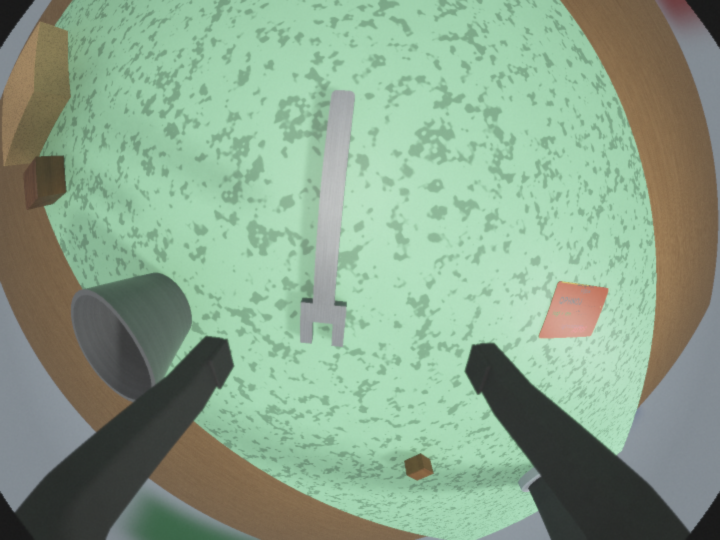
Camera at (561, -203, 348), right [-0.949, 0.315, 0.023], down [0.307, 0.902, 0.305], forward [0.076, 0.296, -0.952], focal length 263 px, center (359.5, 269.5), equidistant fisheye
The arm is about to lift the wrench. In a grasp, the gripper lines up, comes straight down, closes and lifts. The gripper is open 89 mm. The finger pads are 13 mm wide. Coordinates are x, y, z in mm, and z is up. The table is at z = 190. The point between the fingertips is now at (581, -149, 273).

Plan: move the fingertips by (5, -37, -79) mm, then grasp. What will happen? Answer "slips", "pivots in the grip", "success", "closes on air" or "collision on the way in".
success

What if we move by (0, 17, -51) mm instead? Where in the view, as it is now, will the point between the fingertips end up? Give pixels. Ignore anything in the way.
(360, 327)

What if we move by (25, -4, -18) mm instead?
(291, 342)

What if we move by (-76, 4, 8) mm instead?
(553, 310)

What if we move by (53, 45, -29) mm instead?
(289, 408)

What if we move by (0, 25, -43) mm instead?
(365, 347)

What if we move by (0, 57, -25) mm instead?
(384, 408)

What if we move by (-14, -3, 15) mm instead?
(389, 372)
